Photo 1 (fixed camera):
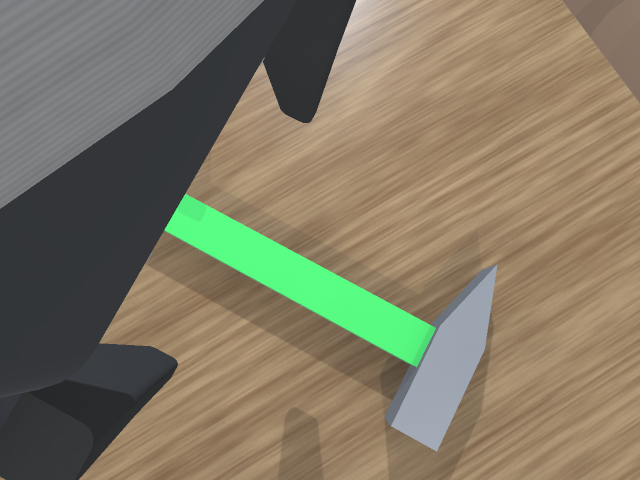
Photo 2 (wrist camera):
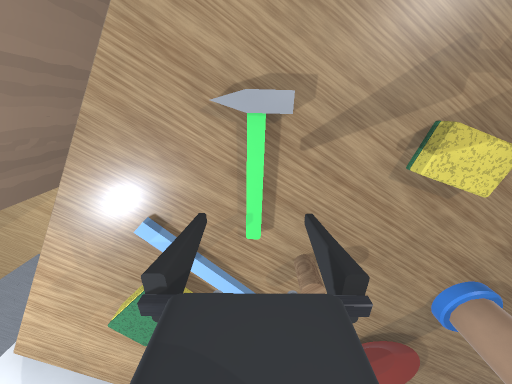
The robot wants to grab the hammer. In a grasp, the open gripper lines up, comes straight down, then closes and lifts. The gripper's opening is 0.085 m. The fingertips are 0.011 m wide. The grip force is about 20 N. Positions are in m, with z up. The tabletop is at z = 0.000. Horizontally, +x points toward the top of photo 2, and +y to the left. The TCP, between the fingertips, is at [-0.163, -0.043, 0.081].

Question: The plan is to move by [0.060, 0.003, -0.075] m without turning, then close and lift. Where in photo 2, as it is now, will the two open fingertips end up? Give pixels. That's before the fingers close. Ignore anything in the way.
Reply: [214, 136] and [292, 136]

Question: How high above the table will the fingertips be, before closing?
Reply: 0.006 m

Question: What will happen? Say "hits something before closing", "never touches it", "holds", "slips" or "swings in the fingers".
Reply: holds

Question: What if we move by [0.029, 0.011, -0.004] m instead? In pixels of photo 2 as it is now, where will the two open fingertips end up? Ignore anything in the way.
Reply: [191, 184] and [293, 185]

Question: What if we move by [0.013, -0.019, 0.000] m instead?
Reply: [227, 204] and [328, 205]

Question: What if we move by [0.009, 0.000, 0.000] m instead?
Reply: [205, 209] and [305, 209]
